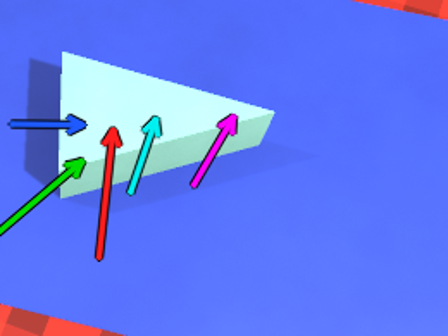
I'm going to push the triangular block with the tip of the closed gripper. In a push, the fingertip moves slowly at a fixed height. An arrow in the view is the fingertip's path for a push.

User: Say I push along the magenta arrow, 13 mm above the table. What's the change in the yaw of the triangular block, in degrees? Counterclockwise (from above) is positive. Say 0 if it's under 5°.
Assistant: 23
